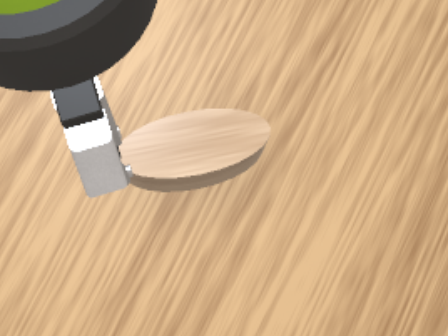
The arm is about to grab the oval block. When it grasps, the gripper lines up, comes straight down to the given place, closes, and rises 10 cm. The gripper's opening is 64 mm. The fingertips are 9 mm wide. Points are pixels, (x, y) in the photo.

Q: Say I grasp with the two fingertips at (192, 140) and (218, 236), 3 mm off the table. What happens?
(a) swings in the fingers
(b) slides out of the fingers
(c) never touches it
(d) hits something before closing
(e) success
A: d
